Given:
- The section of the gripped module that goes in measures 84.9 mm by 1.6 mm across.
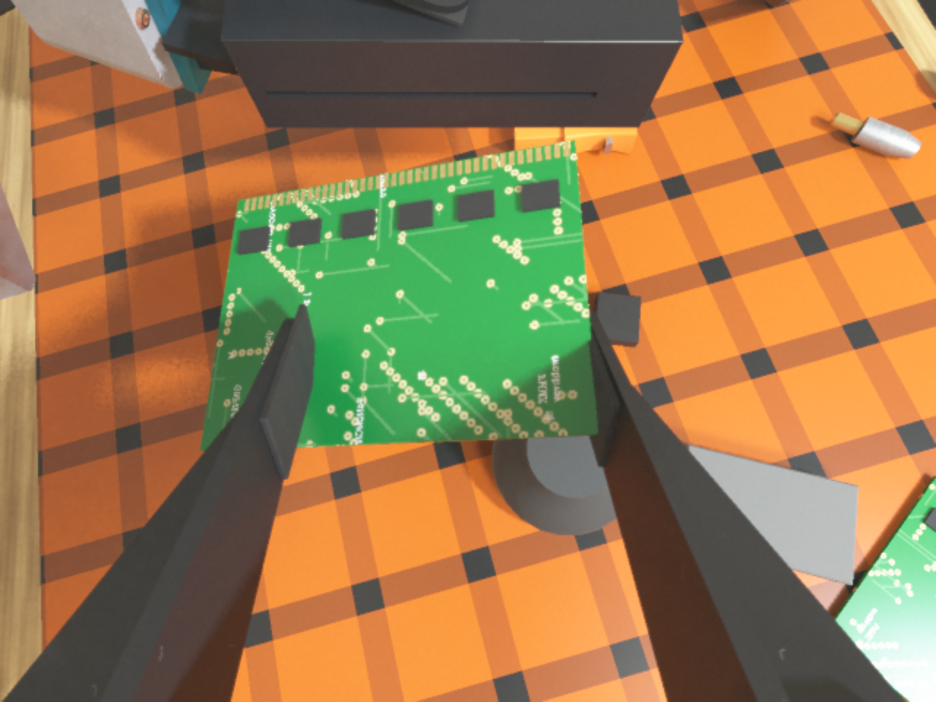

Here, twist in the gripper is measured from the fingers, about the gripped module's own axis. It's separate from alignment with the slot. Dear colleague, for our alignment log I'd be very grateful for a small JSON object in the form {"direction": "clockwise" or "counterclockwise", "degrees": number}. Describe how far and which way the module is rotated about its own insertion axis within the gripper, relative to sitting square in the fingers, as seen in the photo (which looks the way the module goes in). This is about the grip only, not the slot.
{"direction": "counterclockwise", "degrees": 17}

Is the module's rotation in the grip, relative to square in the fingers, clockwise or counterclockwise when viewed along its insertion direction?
Counterclockwise

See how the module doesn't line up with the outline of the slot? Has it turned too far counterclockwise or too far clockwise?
counterclockwise

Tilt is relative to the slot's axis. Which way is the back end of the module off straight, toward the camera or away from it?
Toward the camera, by 4°.

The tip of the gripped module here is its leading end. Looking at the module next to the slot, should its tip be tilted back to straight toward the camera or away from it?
Its tip should be tilted back toward the camera.

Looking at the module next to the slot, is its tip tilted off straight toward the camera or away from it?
Its tip is tilted off away from the camera.

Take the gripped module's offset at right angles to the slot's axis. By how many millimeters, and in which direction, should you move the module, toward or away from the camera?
4.2 mm away from the camera

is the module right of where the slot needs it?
no
